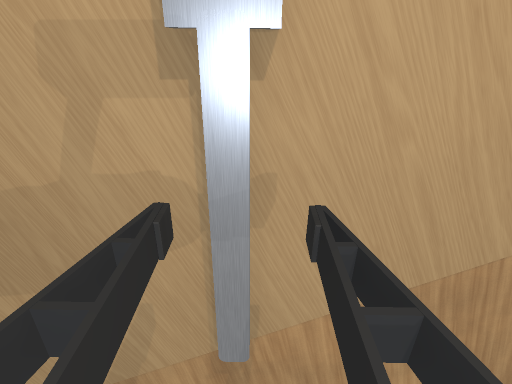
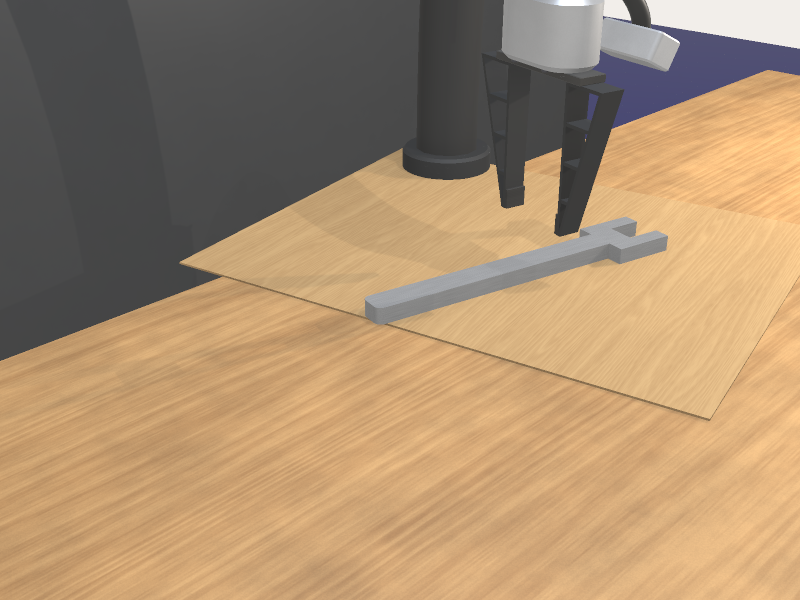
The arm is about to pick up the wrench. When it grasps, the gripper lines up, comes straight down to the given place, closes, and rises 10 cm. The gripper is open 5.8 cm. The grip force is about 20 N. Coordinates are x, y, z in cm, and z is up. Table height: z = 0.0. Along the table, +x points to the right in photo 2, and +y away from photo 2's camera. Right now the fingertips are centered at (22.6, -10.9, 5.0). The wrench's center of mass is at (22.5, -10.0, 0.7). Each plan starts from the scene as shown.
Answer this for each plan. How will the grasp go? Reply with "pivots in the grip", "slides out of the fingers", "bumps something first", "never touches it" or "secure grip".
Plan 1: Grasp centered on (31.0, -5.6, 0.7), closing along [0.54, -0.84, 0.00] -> bumps something first
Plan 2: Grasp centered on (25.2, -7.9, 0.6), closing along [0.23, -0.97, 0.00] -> pivots in the grip
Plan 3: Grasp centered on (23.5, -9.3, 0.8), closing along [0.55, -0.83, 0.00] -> secure grip
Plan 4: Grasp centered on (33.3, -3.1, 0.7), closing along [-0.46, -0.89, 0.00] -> bumps something first
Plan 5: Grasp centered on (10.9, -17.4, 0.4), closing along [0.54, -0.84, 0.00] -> pivots in the grip
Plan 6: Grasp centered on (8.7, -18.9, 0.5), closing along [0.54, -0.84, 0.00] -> never touches it
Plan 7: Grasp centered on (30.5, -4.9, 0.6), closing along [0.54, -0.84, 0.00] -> pivots in the grip
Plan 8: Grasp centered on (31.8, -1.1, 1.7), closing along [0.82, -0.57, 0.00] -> never touches it
